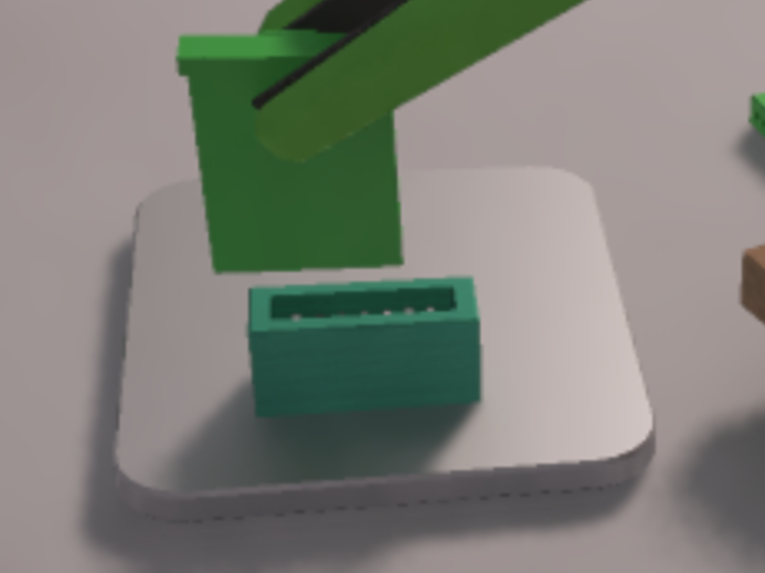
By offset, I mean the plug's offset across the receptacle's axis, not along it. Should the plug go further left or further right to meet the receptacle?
right
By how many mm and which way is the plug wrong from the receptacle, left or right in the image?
5.5 mm left
